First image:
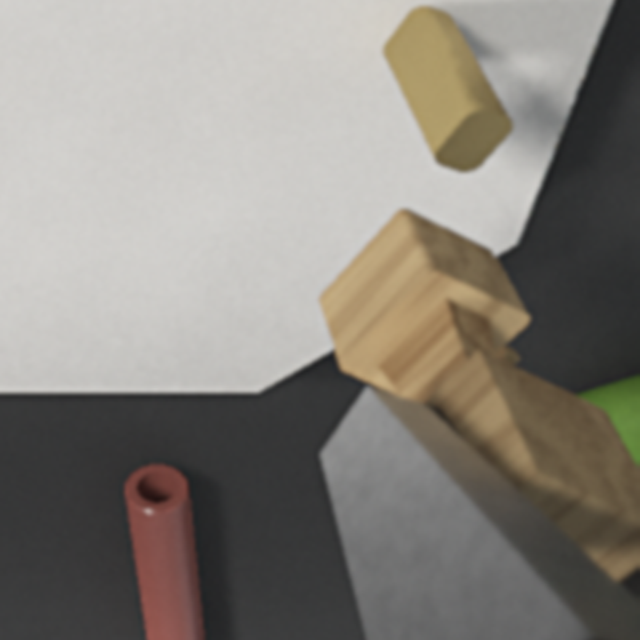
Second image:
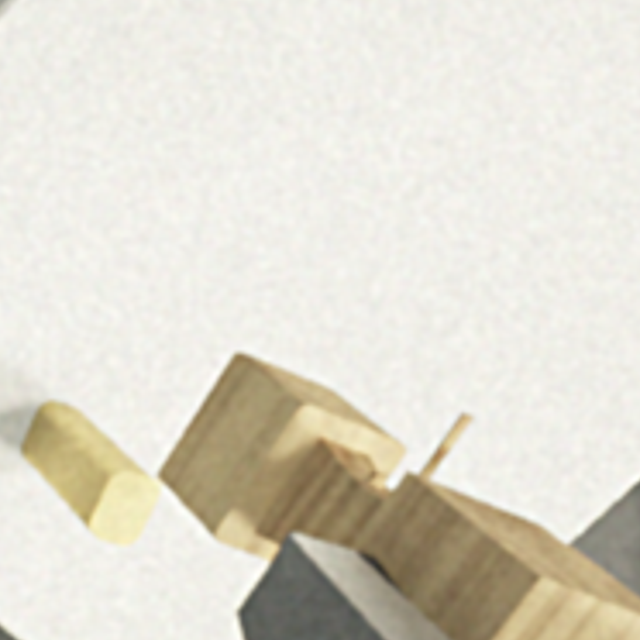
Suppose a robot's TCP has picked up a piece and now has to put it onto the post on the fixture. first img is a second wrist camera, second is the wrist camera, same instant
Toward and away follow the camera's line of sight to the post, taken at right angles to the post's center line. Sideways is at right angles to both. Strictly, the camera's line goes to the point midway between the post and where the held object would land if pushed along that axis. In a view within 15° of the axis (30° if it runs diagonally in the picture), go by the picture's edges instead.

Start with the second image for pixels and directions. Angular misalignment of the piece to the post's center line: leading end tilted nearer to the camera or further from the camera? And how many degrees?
Nearer, 6°
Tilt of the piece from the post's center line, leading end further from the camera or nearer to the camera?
Nearer
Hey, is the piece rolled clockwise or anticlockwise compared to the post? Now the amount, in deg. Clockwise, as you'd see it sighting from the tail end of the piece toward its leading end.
Clockwise, 5°
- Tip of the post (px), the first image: [473, 142]
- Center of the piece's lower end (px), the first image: [403, 275]
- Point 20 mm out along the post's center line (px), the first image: [546, 280]
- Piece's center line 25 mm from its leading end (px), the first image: [480, 450]
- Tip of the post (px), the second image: [125, 509]
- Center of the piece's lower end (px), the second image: [243, 432]
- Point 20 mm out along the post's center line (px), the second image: [225, 611]
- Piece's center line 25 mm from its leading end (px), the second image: [419, 593]
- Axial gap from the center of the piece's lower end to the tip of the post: 8.1 mm
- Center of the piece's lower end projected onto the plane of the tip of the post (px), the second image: [201, 400]
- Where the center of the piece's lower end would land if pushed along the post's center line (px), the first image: [381, 222]
